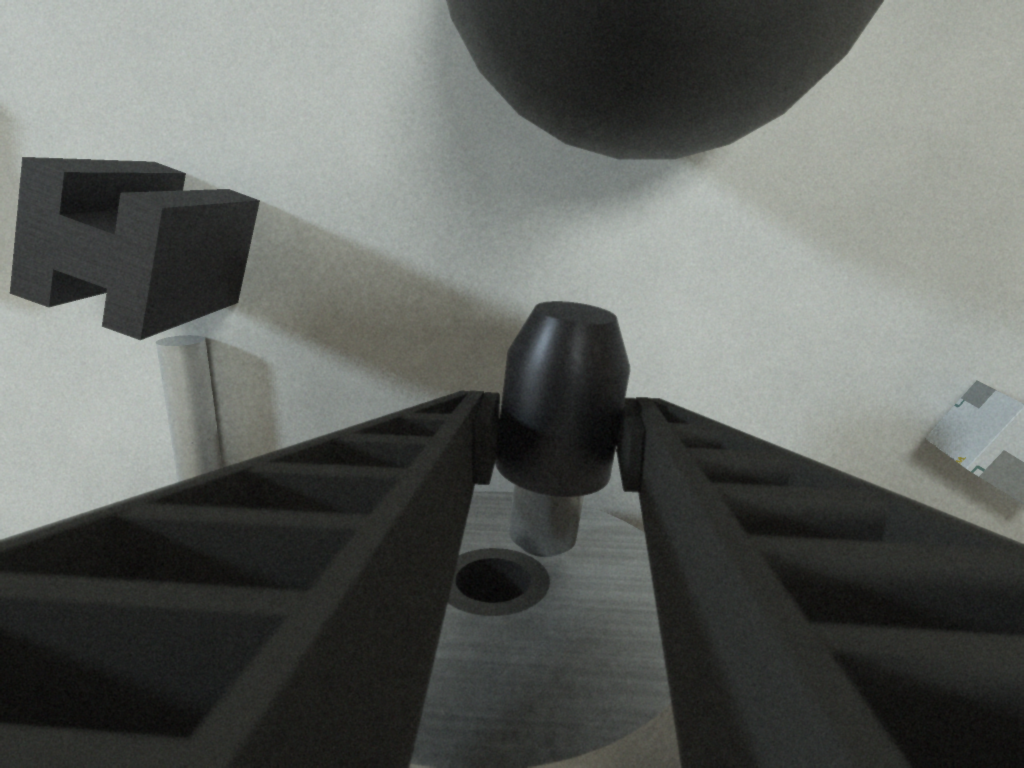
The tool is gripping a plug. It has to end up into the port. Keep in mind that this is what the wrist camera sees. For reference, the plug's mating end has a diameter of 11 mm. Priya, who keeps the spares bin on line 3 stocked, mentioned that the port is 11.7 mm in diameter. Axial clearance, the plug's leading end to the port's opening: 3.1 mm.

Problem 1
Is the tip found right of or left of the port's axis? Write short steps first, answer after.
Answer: Tip at (541, 542), port at (493, 579)
Gap along the axis ≈ 3.1 mm
Pushed straight in, it lands at (540, 559)
Its miss has a component of 47.1 px right
Scale that way ≈ 6.29 px/mm
Offset = 47.1 / 6.29 = 7.5 mm
So: Right
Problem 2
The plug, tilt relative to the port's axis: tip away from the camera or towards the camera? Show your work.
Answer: Tip at (541, 542)
30 mm back along its center line: (567, 369)
If it were straight, that would be at (546, 364)
The difference has a component of 3.1 px towards the camera
At about 1.94 px/mm, that's 3.1 / 1.94 = 1.6 mm
Its tail end leans asin(1.6 / 30) = 3° that way, so its tip points away from the camera
So: Away
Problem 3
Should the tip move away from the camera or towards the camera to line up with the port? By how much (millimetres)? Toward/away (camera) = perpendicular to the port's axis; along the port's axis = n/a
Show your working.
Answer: Tip at (541, 542), port at (493, 579)
Gap along the axis ≈ 3.1 mm
Pushed straight in, it lands at (540, 559)
Its miss has a component of 21.1 px away from the camera
Scale that way ≈ 3.63 px/mm
Offset = 21.1 / 3.63 = 5.8 mm
So: 5.8 mm towards
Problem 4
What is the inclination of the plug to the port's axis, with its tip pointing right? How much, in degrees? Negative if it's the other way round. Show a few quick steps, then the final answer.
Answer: Tip at (541, 542)
30 mm back along its center line: (567, 369)
If it were straight, that would be at (546, 364)
The difference has a component of 20.2 px right
At about 6.85 px/mm, that's 20.2 / 6.85 = 2.9 mm
Its tail end leans asin(2.9 / 30) = 6° that way, so its tip points left
So: -6
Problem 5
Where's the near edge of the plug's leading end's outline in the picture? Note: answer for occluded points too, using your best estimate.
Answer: (541, 557)
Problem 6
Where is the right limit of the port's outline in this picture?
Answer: (530, 580)
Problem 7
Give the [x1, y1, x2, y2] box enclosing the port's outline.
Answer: [455, 558, 530, 603]
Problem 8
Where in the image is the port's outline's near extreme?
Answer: (491, 603)
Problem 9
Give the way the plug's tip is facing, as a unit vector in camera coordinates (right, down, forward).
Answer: [-0.11, 0.93, 0.36]
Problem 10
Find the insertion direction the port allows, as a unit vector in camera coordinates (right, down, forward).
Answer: [-0.01, 0.95, 0.31]
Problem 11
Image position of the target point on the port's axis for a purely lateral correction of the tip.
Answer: (493, 562)
